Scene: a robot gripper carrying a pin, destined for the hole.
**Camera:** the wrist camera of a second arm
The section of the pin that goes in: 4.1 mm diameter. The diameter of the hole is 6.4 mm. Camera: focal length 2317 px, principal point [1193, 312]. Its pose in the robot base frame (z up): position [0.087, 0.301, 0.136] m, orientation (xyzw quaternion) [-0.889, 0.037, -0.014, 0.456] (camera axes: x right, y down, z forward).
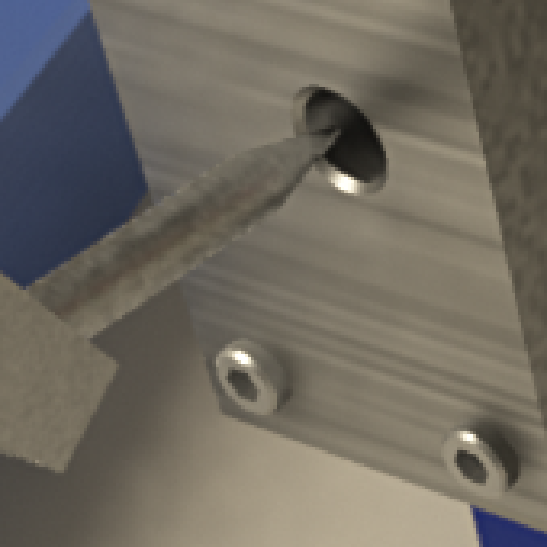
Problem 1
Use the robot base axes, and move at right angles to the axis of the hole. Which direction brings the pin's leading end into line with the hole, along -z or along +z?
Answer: -z

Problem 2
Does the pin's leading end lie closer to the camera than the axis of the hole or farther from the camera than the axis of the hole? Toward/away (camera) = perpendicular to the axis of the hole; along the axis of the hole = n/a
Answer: closer

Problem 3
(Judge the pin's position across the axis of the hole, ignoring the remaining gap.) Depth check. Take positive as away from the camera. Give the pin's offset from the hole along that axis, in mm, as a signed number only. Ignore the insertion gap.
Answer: -1

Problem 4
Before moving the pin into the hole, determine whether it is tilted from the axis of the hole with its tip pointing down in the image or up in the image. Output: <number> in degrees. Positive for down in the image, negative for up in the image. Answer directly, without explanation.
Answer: 0

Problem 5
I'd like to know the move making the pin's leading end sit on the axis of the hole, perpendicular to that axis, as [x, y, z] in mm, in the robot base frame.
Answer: [-0.2, 0.1, -0.9]

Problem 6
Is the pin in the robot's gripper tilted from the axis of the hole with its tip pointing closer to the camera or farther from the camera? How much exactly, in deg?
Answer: 6° closer

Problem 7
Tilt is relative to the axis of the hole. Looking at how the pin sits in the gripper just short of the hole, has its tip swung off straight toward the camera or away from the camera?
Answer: Its tip has swung 6° toward the camera.

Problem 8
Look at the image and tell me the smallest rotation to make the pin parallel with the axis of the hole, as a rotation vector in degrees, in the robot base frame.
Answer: [-3, 2, 5]
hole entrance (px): [339, 141]
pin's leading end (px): [335, 130]
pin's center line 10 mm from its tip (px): [203, 217]
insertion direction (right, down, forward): [0.45, -0.53, 0.72]
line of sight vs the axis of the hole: 56°
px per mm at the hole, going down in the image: 17.1

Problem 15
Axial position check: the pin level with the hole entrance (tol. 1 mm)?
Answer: yes
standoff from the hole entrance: 0 mm
